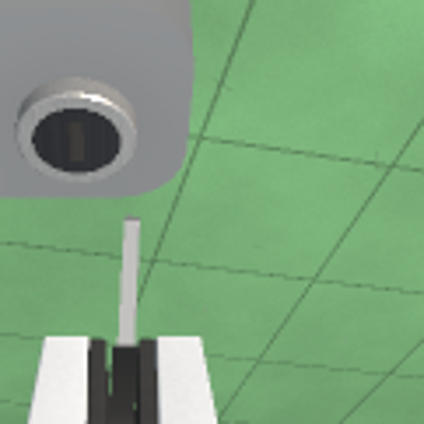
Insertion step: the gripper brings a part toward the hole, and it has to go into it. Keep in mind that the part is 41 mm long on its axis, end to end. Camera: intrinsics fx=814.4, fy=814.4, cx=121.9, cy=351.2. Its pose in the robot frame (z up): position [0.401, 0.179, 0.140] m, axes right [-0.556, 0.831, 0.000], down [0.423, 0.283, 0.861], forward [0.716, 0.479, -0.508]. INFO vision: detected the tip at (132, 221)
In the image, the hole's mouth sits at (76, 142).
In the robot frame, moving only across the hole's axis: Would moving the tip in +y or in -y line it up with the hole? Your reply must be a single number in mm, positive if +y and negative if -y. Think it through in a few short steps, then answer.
Move right ≈ -8.9 mm, along [-0.53, 0.85, 0.00]
Move away from the camera ≈ 7.1 mm, along [0.85, 0.53, 0.00]
y: -8.9 × 0.85 + 7.1 × 0.53 = -3.8 mm
Final answer: -3.8
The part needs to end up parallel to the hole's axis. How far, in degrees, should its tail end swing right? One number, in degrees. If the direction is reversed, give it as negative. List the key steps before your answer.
Tip at (132, 221)
30 mm back along its center line: (123, 413)
If it were straight, that would be at (134, 406)
The difference has a component of 10.3 px left
At about 7.84 px/mm, that's 10.3 / 7.84 = 1.3 mm
Its tail end leans asin(1.3 / 30) = 2° that way, so its tip points right
Final answer: 2
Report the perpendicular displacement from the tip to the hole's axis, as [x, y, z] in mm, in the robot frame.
[10.7, -3.8, 0.0]
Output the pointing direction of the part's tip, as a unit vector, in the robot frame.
[-0.08, 0.00, -1.00]
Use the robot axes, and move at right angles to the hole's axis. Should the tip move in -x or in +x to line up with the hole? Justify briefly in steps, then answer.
Move right ≈ -8.9 mm, along [-0.53, 0.85, 0.00]
Move away from the camera ≈ 7.1 mm, along [0.85, 0.53, 0.00]
x: -8.9 × -0.53 + 7.1 × 0.85 = 10.8 mm
Final answer: +x
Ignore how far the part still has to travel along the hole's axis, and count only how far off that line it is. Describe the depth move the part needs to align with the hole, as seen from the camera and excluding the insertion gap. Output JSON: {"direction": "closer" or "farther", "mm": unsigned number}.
{"direction": "farther", "mm": 7.1}
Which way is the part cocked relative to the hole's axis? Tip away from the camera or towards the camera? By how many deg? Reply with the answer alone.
4° towards
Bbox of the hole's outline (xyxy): [68, 121, 84, 161]
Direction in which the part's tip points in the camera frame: [0.05, -0.89, 0.45]
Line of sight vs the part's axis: 54°
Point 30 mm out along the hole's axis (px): (70, 290)
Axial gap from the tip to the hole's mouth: 22.6 mm
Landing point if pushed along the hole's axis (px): (131, 110)
